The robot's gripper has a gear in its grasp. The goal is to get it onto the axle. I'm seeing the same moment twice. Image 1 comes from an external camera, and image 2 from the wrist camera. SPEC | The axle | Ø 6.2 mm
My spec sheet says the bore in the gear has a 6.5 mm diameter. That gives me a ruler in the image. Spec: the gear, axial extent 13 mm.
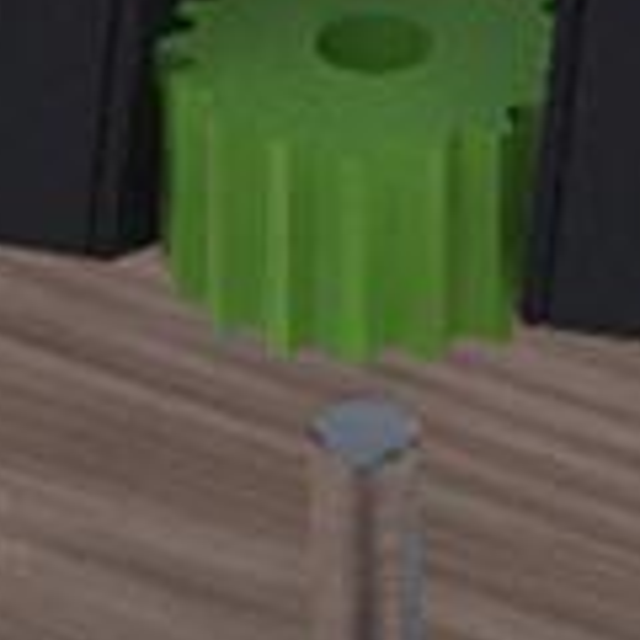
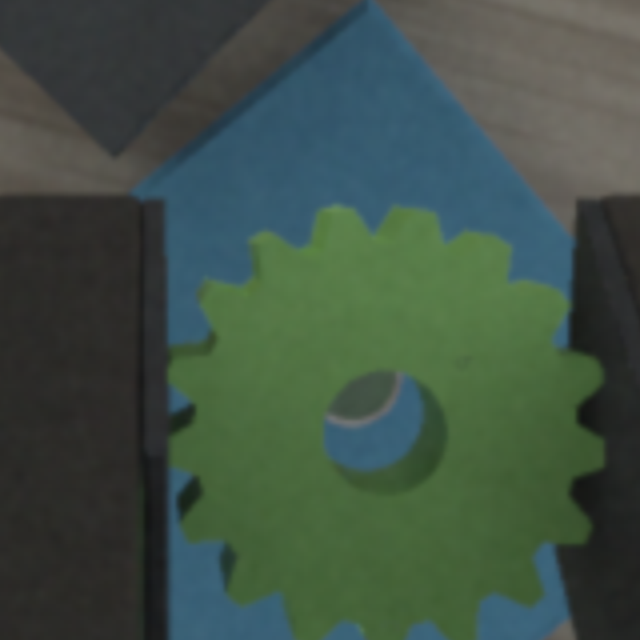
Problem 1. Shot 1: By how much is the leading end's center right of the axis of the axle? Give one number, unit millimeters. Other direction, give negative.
0
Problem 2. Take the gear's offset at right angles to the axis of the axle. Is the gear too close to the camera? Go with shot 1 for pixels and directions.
No.
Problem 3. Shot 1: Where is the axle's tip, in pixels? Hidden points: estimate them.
[366, 427]
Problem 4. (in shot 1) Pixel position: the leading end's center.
[373, 251]
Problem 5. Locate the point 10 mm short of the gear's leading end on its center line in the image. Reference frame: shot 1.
[373, 96]
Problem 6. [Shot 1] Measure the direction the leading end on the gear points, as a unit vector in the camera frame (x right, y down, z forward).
[0.02, 0.89, 0.46]
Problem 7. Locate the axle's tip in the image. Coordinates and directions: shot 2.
[351, 375]
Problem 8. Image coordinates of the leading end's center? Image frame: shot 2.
[365, 412]
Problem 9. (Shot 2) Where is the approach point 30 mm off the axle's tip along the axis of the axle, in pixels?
[395, 416]
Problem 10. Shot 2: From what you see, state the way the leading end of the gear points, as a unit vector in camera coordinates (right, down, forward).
[0.00, 0.07, 1.00]
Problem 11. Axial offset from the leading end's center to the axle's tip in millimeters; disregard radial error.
11 mm
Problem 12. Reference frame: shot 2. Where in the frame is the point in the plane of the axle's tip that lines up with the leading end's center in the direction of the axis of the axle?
[351, 397]
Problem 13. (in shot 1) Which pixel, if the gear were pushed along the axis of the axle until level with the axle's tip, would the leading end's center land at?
[372, 415]
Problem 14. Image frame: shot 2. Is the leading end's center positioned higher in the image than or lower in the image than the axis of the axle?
Lower
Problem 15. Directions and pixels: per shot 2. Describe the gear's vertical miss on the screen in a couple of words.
Too far down
